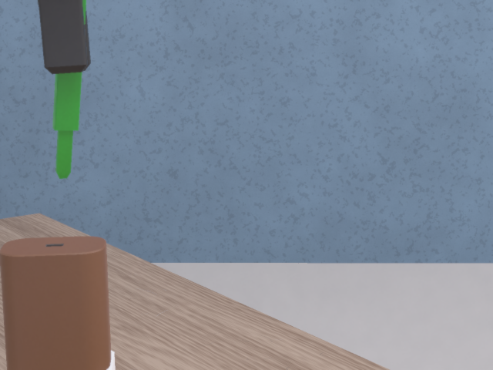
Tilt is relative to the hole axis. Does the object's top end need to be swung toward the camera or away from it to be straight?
The top end needs to be swung away from the camera.
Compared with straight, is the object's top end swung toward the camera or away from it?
The top end is swung toward the camera.
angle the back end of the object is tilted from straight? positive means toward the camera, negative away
+8°
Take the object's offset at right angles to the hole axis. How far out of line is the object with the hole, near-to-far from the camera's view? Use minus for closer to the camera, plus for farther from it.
+3.4 mm
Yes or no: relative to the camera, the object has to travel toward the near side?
Yes
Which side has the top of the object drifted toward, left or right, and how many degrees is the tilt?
Right, 6°
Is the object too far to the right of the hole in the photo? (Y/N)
Y
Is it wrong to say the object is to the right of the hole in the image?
No
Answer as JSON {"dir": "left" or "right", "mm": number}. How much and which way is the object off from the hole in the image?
{"dir": "right", "mm": 3.3}
